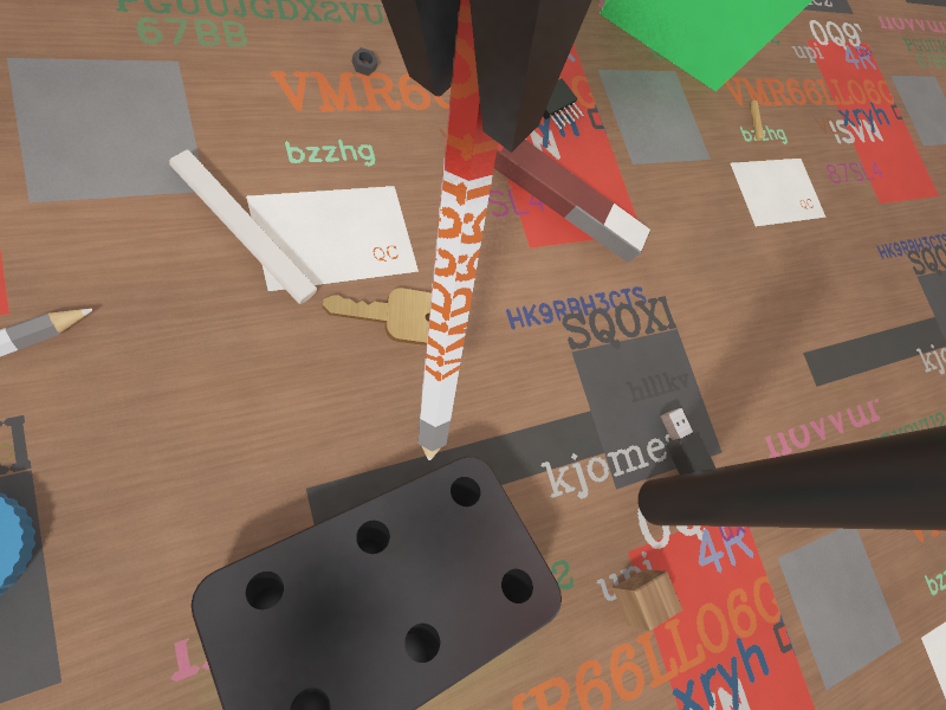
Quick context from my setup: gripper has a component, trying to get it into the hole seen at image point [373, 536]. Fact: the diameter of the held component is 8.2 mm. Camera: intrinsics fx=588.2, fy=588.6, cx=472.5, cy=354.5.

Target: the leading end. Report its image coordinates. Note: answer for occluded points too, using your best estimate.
(429, 459)

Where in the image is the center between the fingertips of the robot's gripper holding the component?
(473, 104)

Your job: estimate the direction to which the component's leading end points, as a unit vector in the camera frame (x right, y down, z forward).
[-0.12, 0.62, 0.78]

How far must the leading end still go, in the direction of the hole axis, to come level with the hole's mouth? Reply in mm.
40.6 mm

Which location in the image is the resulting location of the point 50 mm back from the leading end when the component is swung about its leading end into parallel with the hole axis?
(470, 364)

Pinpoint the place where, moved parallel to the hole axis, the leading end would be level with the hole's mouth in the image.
(409, 505)

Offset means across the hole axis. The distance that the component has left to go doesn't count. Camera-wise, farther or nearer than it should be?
Farther

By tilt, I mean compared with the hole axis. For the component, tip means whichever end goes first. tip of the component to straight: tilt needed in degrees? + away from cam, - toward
+4.1°

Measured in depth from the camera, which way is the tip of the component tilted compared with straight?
Toward the camera

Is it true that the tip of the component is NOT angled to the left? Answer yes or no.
yes

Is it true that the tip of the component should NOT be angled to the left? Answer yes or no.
no
